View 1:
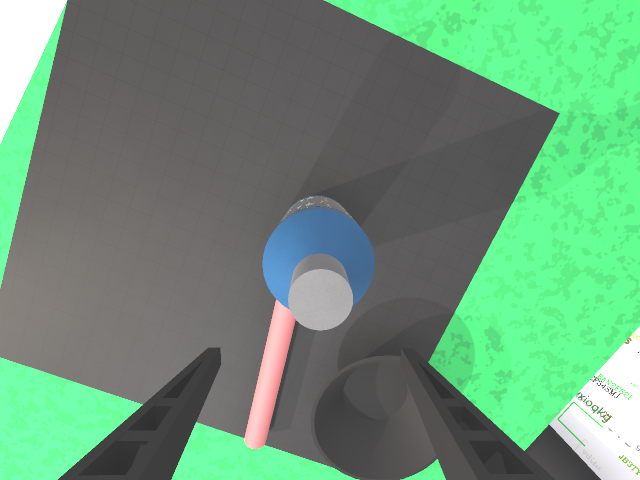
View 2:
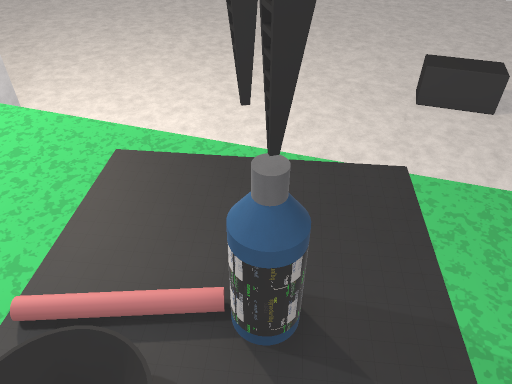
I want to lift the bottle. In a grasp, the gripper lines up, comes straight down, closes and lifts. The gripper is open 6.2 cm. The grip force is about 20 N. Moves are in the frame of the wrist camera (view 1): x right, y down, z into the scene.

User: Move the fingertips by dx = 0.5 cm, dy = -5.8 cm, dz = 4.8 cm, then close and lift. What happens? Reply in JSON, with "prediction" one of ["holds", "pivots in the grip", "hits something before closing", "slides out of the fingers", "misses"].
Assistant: {"prediction": "misses"}

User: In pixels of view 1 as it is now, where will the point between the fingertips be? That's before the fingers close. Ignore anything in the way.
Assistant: (324, 203)

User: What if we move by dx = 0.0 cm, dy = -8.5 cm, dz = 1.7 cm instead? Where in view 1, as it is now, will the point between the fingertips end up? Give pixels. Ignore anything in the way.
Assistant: (312, 126)

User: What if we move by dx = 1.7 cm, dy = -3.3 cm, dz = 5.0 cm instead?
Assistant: (348, 253)
